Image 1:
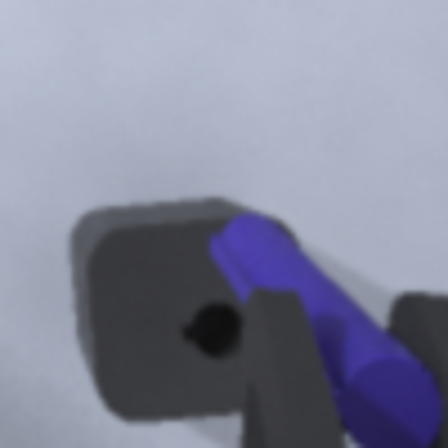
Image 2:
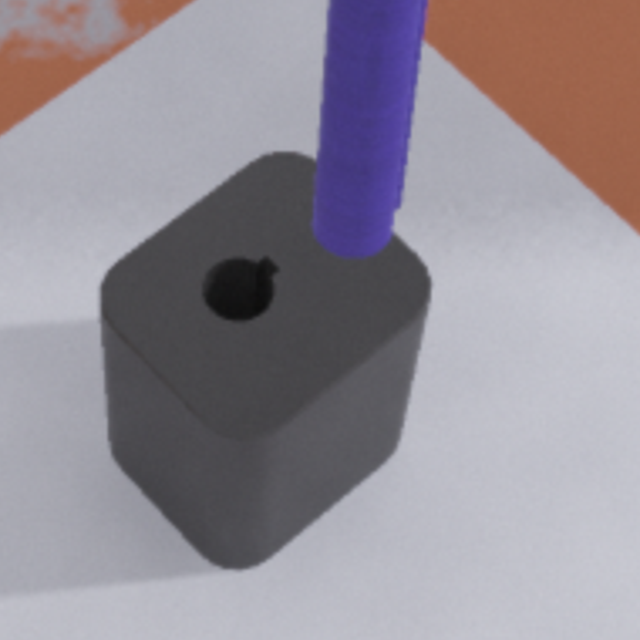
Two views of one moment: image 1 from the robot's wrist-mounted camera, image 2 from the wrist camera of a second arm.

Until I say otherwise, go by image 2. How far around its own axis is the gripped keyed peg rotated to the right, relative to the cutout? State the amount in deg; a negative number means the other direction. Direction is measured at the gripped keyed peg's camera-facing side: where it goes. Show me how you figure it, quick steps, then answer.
Across its tip, its midline runs from (314, 248) to (389, 204)
Matched to the cutout, that would run from (318, 251) to (386, 201)
So it's rolled about 6° to the left
=> -6
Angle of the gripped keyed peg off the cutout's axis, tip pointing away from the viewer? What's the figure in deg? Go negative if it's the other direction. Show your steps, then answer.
Tip at (352, 226)
30 mm back along its center line: (369, 51)
If it were straight, that would be at (373, 73)
The difference has a component of 22.1 px away from the viewer
At about 8.37 px/mm, that's 22.1 / 8.37 = 2.6 mm
Its back end leans asin(2.6 / 30) = 5° that way, so its tip points toward the viewer
=> -5
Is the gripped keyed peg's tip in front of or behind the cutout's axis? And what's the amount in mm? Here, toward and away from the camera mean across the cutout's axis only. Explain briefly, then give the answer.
Image 2: tip at (352, 226), cutout at (238, 289)
Image 1: tip at (252, 245), cutout at (218, 330)
Let g be the gap along the axis, d the offset away from image 2's camera, and s the offset to the right in image 2
s ≈ 12.9 mm
In image 2 it looks 7.6 mm out along the axis: 0.48 g + 0.88 d - 0.04 s = 7.6
In image 1 it looks -12.1 mm across the axis (down is positive): 1.0 d + 0.01 s = -12.1
Solving: g = 39.3 mm, d = -12.2 mm
=> in front, 12.2 mm
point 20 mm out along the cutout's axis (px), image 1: (240, 351)
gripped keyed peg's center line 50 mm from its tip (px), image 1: (324, 329)
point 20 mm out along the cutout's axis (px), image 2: (242, 211)
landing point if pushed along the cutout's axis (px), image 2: (330, 383)
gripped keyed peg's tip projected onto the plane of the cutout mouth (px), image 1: (207, 222)
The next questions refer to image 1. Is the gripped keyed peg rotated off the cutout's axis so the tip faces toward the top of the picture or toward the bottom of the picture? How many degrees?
up, 4 deg
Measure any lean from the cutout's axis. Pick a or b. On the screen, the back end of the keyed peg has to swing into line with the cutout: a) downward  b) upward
b
